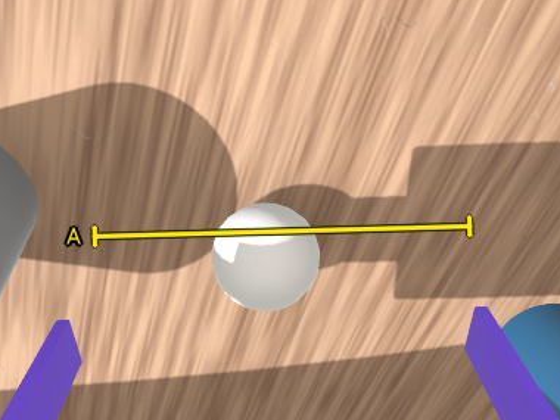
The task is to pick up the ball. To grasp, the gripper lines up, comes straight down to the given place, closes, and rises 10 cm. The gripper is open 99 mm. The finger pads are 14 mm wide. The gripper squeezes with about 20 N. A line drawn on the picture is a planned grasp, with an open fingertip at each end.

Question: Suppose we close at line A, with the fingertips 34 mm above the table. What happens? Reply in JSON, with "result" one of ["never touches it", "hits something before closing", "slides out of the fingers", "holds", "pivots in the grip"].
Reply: {"result": "never touches it"}
